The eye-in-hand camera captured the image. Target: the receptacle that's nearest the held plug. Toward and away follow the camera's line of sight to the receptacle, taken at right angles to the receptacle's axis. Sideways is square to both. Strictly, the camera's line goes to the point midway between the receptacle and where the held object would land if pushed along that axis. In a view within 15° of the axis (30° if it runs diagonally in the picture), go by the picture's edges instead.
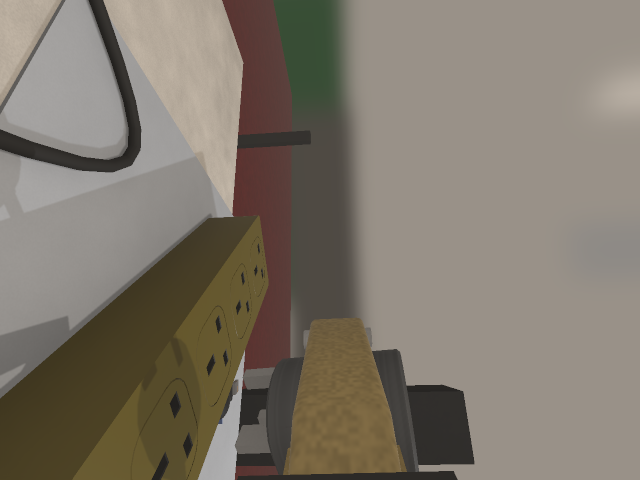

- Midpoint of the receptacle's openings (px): x=170, y=449
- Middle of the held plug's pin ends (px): x=245, y=420
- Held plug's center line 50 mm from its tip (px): x=376, y=413
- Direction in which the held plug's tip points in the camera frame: [-0.98, 0.14, 0.17]
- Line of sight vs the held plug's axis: 66°
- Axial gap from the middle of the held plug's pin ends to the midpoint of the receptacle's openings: 25.6 mm
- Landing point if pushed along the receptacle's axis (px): x=180, y=421

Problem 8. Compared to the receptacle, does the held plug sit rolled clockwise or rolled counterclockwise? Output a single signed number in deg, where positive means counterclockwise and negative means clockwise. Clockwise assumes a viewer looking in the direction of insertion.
0

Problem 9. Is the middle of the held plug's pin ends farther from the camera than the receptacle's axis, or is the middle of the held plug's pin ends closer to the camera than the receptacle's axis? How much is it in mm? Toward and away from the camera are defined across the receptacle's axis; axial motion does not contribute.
Farther, 3.9 mm

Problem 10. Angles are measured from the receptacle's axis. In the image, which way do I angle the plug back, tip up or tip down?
Tip up

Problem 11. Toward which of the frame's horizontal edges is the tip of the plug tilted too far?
Toward the bottom edge

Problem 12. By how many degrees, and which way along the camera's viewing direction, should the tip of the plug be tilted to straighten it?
9° toward the camera

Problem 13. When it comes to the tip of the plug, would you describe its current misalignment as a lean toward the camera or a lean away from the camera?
Away
